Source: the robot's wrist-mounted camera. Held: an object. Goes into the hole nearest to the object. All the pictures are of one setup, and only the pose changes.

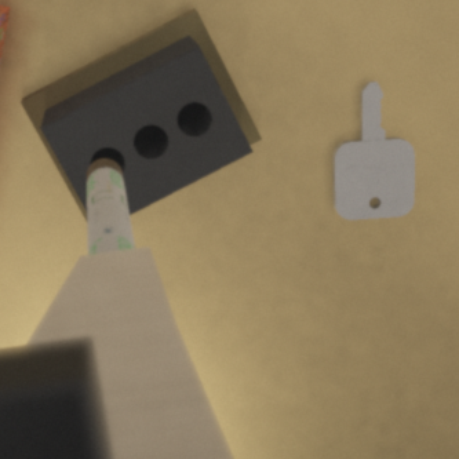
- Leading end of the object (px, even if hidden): (104, 175)
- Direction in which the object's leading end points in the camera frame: [-0.06, -0.16, 0.99]

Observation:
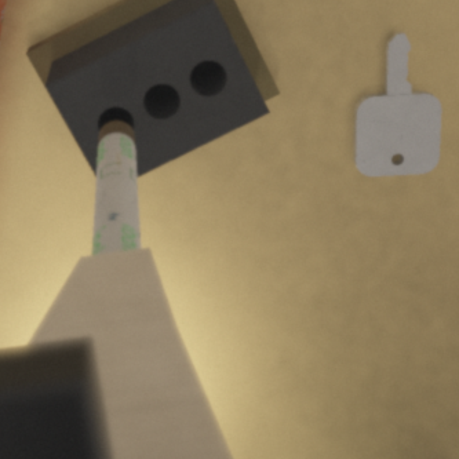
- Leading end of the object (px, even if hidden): (116, 136)
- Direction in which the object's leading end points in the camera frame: [-0.02, -0.28, 0.96]
